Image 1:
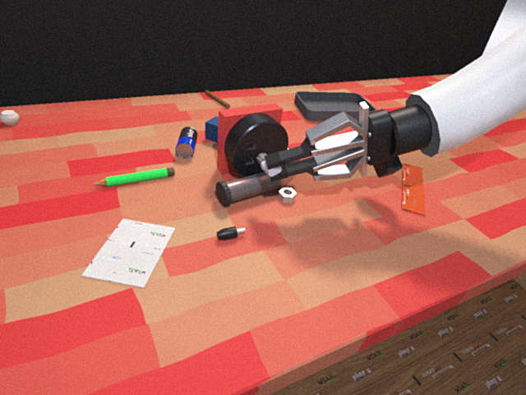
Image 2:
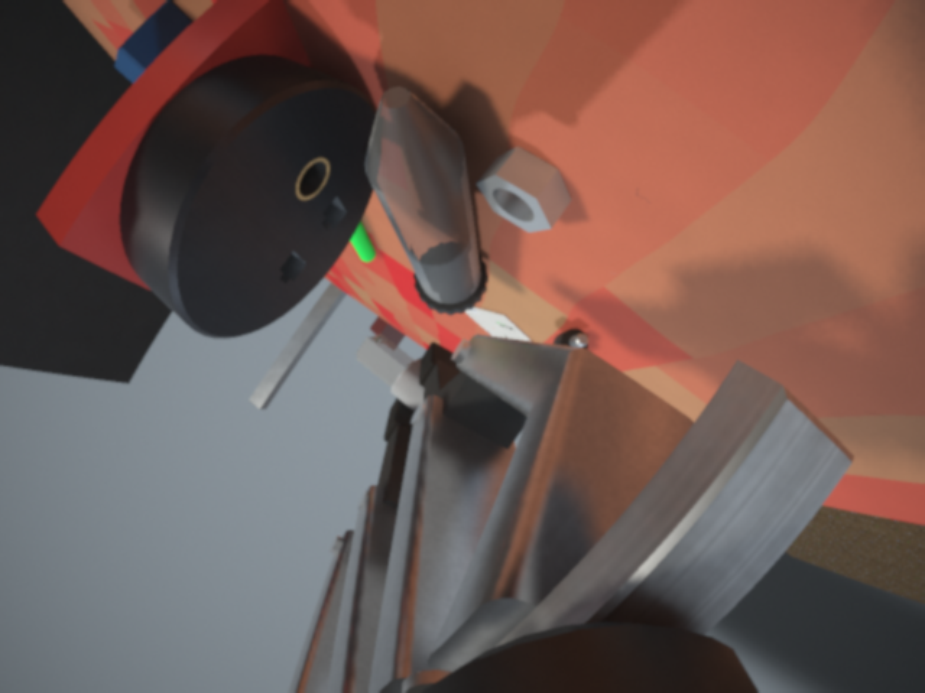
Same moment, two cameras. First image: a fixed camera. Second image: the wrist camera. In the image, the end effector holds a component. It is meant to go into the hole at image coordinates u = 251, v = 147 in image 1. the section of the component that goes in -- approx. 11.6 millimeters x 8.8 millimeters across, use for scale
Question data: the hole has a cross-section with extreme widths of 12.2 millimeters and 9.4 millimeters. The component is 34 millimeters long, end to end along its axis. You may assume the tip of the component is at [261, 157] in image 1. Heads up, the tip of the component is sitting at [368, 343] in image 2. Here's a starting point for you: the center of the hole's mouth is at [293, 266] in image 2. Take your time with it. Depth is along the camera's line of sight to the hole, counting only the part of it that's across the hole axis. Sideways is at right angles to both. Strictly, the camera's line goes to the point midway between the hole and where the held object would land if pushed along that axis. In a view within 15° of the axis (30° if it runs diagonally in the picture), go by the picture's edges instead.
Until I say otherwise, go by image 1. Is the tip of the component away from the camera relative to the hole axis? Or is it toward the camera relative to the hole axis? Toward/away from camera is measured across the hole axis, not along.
Toward

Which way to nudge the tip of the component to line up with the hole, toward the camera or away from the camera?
Away

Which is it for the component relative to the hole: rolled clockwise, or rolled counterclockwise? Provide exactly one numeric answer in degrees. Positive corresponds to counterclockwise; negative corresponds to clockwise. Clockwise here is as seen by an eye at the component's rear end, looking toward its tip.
19

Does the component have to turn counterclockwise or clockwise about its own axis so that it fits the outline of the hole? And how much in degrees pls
Clockwise, 19°

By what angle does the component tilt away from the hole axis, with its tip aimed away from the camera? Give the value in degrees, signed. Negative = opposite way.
3

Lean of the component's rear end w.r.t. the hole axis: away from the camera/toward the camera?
Toward

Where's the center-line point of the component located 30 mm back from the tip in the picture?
[273, 169]

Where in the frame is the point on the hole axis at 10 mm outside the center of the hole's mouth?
[255, 151]

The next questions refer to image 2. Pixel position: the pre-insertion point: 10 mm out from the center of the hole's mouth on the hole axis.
[315, 282]

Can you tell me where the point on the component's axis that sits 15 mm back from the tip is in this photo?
[406, 373]

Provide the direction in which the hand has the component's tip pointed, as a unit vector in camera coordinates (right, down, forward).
[-0.79, -0.60, 0.10]

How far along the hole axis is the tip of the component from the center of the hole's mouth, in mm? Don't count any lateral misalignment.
34 mm

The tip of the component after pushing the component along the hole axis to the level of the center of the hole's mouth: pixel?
[289, 286]

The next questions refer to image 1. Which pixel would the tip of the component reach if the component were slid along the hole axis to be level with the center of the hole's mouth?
[247, 144]

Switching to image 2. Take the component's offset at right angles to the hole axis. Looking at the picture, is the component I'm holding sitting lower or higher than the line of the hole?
lower

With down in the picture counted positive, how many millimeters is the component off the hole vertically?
6 mm
